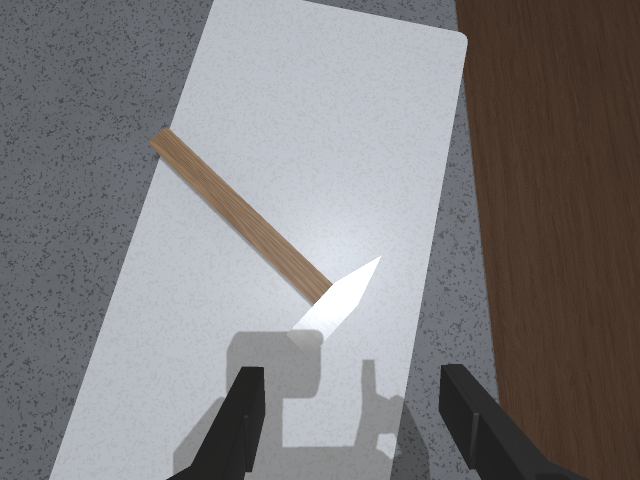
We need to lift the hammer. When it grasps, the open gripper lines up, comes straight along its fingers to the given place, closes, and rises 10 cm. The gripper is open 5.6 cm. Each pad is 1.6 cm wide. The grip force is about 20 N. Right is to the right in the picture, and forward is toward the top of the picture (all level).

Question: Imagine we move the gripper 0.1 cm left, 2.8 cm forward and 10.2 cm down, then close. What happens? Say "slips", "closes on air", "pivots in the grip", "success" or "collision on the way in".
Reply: closes on air

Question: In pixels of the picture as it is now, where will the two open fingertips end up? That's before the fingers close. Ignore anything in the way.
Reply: (291, 299) and (378, 298)

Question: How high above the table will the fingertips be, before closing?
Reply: 2.7 cm
